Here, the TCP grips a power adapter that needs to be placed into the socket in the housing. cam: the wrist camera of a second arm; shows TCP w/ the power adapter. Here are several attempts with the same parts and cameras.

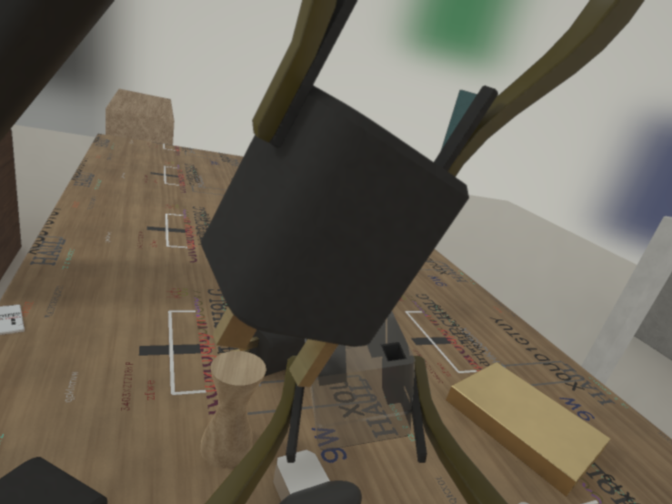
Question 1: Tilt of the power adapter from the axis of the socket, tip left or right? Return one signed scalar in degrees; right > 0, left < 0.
-34
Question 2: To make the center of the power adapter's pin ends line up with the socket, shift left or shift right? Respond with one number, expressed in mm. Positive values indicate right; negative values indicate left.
28
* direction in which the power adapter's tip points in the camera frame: [-0.52, 0.81, 0.27]

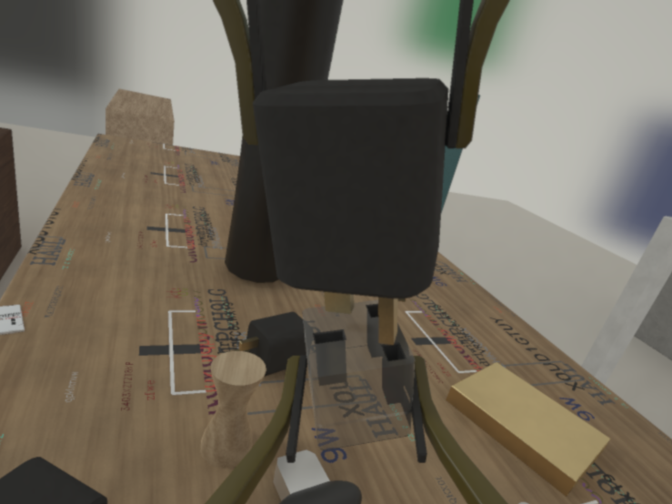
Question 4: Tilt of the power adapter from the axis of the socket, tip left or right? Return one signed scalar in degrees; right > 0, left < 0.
1
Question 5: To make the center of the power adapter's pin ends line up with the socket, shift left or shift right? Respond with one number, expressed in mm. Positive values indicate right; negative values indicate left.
-3
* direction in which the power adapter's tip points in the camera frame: [0.04, 0.88, 0.47]

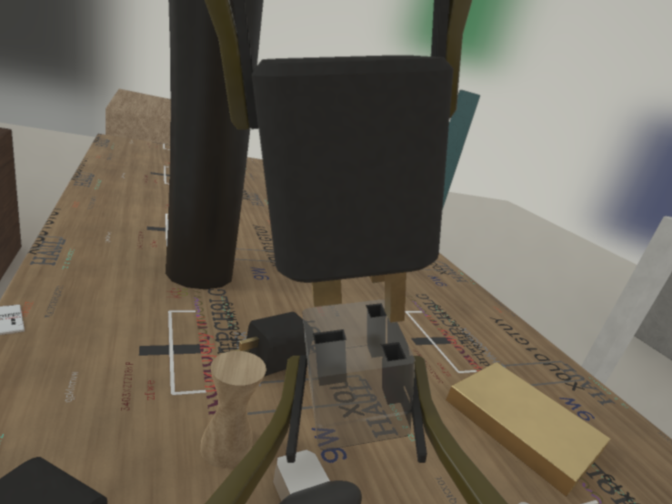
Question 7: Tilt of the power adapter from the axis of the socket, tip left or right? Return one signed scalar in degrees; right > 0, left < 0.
0
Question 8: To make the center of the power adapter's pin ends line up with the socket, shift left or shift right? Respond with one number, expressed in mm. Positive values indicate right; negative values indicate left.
0
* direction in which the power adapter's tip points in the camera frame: [0.02, 0.88, 0.47]

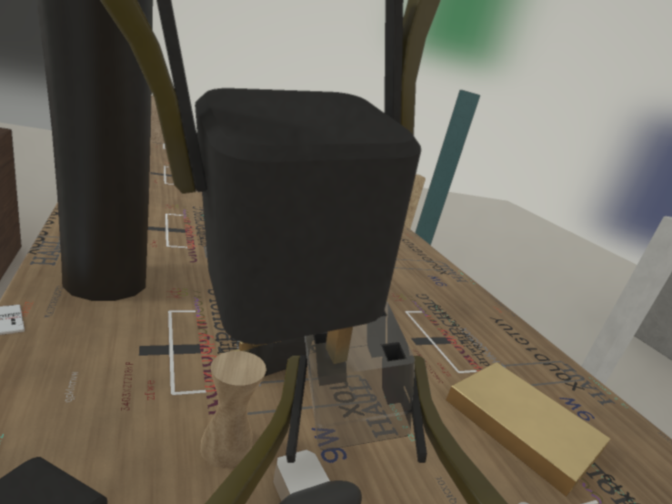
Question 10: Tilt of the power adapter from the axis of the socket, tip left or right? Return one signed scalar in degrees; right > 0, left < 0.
-8
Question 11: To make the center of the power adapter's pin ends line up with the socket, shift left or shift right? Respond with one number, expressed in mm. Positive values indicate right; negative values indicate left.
18
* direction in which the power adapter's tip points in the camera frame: [-0.14, 0.80, 0.58]

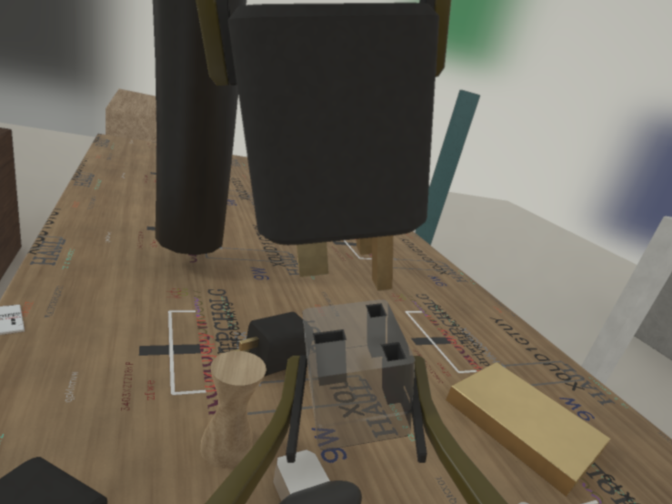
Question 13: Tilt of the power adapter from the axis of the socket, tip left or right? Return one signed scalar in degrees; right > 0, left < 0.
0
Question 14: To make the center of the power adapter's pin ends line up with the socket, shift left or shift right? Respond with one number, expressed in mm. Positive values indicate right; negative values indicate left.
3
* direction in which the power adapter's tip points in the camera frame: [0.02, 0.88, 0.47]

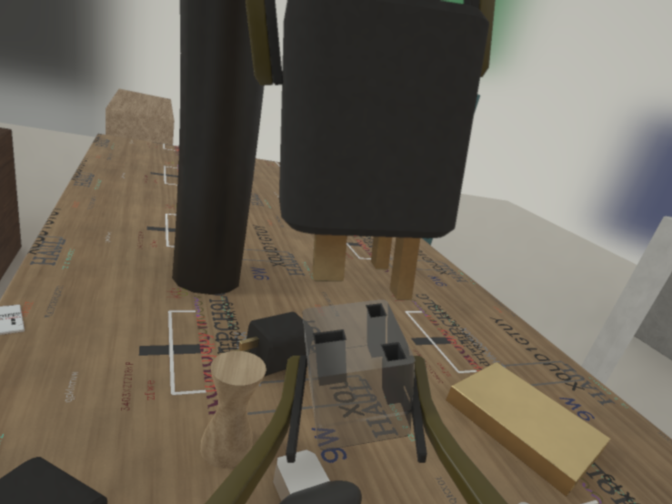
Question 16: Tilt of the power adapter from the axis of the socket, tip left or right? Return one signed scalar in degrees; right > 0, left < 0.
-6
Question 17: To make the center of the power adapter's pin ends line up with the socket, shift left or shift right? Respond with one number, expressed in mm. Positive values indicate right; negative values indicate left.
-1
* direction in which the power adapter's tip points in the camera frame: [-0.09, 0.94, 0.34]

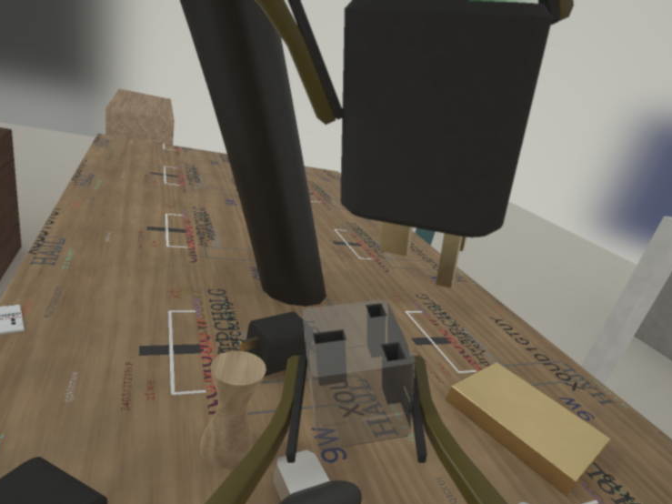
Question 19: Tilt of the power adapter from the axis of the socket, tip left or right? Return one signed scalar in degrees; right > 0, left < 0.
-4
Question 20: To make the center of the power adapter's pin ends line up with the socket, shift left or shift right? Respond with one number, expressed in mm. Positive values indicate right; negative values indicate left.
-19
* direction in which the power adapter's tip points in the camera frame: [-0.04, 0.85, 0.52]

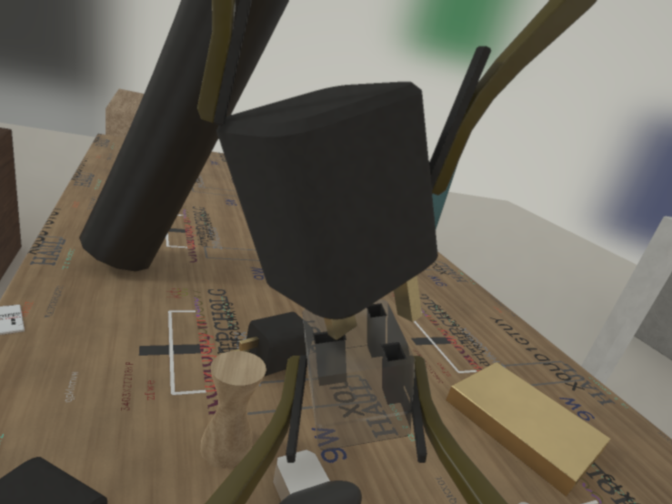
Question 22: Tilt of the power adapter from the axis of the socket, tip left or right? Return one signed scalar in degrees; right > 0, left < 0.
9
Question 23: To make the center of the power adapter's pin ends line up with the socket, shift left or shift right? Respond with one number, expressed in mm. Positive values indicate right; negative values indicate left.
-3
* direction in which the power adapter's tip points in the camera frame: [0.18, 0.85, 0.49]
